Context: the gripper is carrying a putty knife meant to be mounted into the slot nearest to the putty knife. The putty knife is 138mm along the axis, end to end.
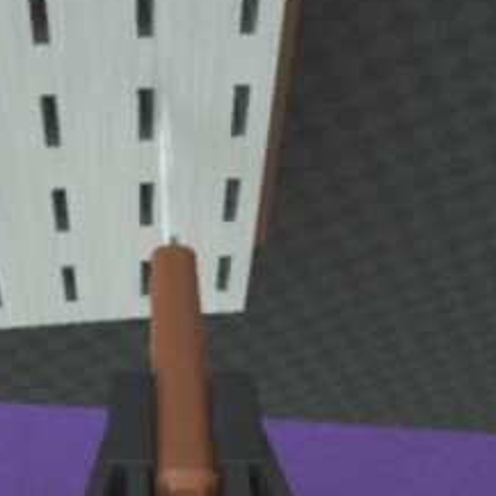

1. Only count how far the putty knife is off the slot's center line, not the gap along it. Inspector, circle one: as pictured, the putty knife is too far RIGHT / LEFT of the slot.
Right
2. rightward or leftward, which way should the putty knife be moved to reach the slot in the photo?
leftward
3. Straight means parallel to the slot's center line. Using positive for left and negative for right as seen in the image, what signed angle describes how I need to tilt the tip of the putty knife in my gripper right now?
2.2°
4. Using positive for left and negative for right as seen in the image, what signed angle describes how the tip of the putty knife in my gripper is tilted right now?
-2.2°
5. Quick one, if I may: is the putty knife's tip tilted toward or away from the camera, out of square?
Away
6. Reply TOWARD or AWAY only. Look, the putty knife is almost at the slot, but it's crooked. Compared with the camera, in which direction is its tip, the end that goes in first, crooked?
AWAY
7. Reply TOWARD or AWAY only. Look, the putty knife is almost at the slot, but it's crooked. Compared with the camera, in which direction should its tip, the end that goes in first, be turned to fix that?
TOWARD
